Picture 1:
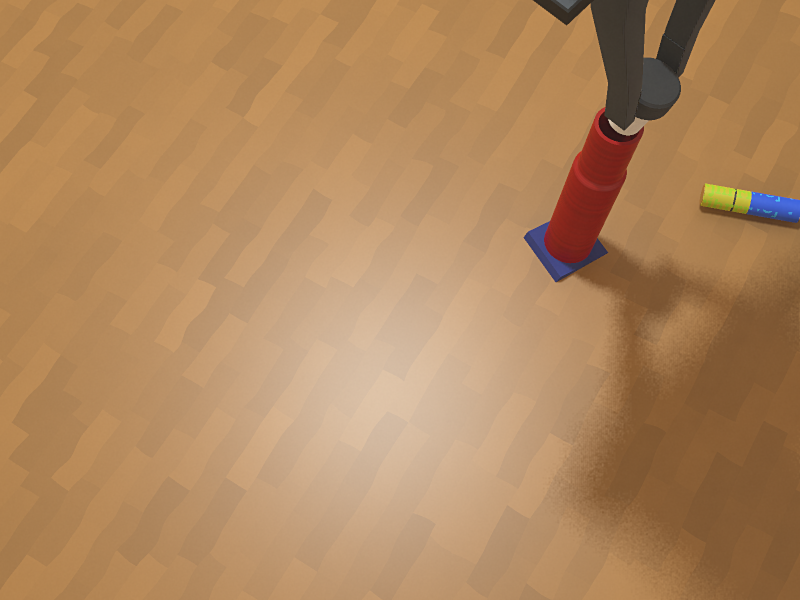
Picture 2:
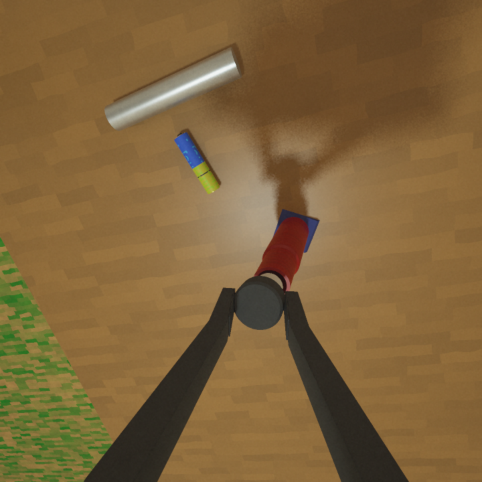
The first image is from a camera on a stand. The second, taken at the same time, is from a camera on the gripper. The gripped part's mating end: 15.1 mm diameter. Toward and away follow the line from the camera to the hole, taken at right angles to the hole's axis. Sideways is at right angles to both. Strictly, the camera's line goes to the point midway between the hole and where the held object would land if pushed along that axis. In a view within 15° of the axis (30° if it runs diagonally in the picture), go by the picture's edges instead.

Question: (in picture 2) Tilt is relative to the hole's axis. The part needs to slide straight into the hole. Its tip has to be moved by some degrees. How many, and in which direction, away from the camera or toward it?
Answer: 9 degrees, toward the camera.
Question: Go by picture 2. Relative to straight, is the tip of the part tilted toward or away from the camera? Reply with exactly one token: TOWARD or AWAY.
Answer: AWAY
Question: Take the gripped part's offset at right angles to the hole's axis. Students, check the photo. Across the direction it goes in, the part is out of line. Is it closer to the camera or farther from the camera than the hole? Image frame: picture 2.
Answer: Closer
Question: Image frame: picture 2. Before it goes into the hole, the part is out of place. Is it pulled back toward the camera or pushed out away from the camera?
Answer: Pulled back
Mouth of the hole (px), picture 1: (619, 125)
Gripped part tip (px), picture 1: (625, 119)
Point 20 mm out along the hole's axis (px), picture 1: (633, 91)
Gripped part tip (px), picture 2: (269, 286)
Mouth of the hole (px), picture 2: (270, 284)
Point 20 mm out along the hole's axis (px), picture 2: (262, 305)
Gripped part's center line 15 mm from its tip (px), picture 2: (262, 297)
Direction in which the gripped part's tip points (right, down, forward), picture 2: [0.26, -0.18, 0.95]
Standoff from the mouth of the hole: 4.4 mm
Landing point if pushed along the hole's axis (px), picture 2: (270, 282)
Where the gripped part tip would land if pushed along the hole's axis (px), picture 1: (621, 126)
